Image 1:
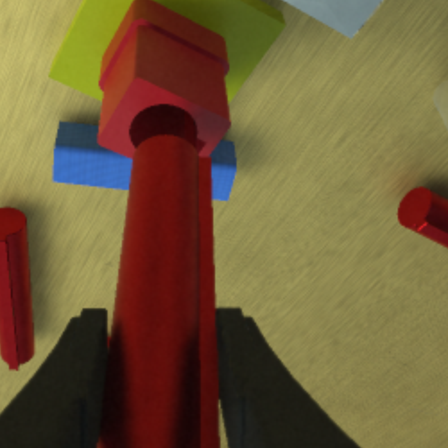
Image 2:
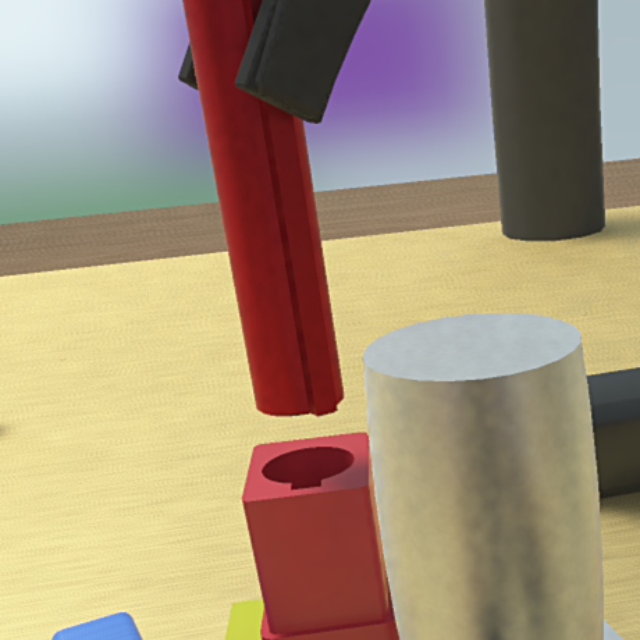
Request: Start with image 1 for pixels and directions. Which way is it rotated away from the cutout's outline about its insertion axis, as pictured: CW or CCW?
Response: CCW
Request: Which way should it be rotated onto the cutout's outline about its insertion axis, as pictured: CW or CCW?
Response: CW
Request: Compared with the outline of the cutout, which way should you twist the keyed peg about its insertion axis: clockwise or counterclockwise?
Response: Twist it clockwise.
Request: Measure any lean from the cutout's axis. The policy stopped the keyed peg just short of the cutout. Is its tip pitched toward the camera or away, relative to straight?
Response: Its tip is pitched away from the camera.
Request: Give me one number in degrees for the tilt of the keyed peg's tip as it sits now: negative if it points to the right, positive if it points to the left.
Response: -2°
